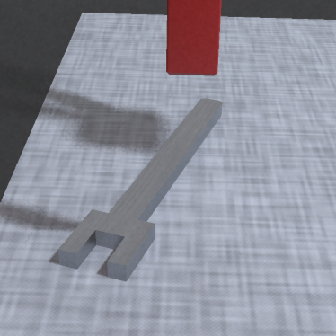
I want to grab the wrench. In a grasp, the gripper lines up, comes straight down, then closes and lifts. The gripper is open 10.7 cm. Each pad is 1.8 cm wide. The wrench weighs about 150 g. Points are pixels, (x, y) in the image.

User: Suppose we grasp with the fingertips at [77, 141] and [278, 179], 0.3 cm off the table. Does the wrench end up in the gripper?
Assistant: Yes
